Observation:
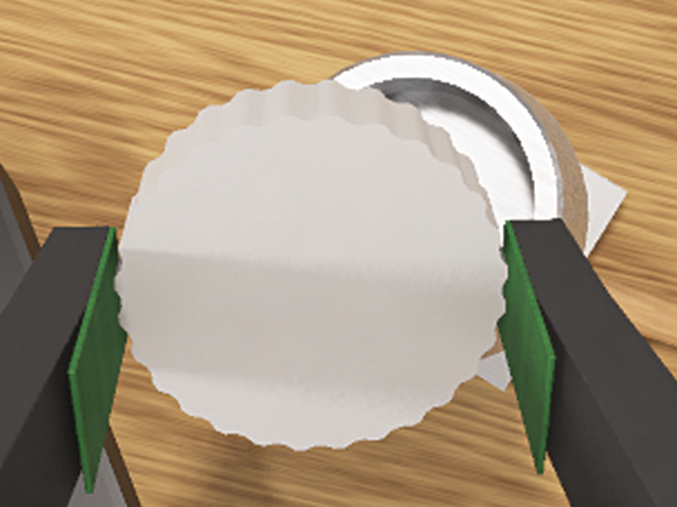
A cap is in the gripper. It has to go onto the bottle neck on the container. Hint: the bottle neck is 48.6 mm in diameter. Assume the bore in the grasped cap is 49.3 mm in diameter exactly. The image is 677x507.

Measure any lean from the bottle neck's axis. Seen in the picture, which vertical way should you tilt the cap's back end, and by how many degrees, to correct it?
Up, 30°
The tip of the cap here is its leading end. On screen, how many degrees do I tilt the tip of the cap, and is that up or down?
30°, down
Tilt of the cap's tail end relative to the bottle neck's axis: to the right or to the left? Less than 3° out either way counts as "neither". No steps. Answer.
right
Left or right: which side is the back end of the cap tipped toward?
Right
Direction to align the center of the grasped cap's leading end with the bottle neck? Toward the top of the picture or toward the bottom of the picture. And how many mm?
up, 8.6 mm
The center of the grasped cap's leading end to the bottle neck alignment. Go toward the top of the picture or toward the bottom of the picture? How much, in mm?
up, 8.6 mm
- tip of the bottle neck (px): (410, 200)
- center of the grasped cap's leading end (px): (314, 251)
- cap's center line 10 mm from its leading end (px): (315, 287)
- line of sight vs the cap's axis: 29°
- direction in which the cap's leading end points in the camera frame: [-0.11, -0.50, 0.86]
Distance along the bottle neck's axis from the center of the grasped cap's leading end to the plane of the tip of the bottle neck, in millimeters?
Hard to tell from nearly end-on: roughly 12 to 32 mm. A look from the side would settle it.
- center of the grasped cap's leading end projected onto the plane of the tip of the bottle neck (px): (336, 254)
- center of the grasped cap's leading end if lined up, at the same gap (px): (396, 192)
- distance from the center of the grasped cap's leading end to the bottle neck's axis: 14.7 mm
